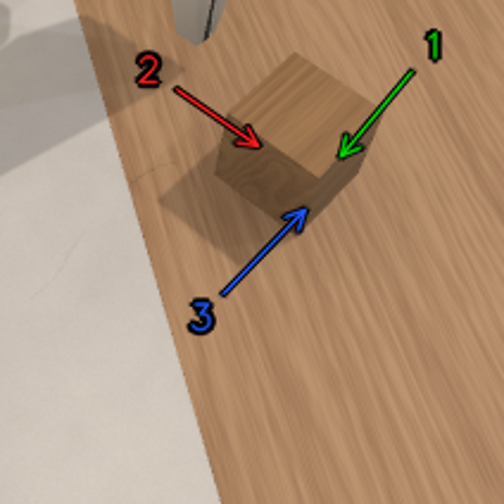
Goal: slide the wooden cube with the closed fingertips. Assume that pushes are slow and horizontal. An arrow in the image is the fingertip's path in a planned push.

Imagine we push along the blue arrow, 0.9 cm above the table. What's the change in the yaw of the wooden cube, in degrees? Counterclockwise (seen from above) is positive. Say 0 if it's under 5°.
20
